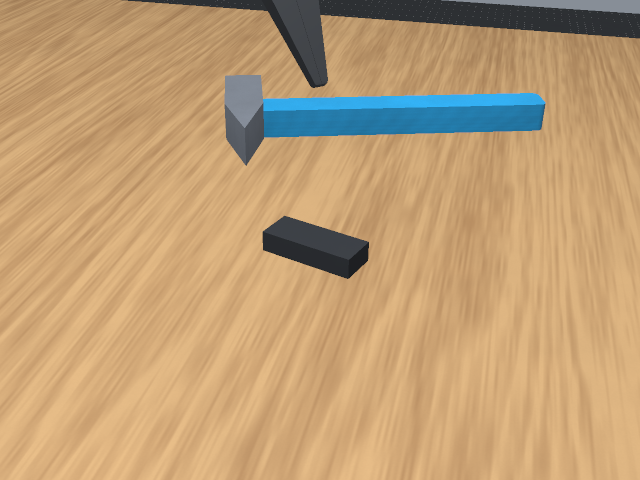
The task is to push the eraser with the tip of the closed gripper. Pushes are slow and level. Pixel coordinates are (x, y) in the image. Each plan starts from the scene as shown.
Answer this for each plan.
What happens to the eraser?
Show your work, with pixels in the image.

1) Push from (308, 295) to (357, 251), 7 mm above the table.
Center of mass: (315, 246)
Looking along the push, its line passes 24 mm right of the center of mass.
Pushing on the right turns it counterclockwise.
Answer: It slides, and turns counterclockwise by about 35° (seen from above).

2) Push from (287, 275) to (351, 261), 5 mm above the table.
Center of mass: (315, 246)
Looking along the push, its line passes 20 mm right of the center of mass.
Pushing on the right turns it counterclockwise.
Answer: It slides, and turns counterclockwise by about 30° (seen from above).

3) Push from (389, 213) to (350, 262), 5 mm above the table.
Center of mass: (315, 246)
Looking along the push, its line passes 24 mm left of the center of mass.
Pushing on the left turns it clockwise.
Answer: It slides, and turns clockwise by about 25° (seen from above).
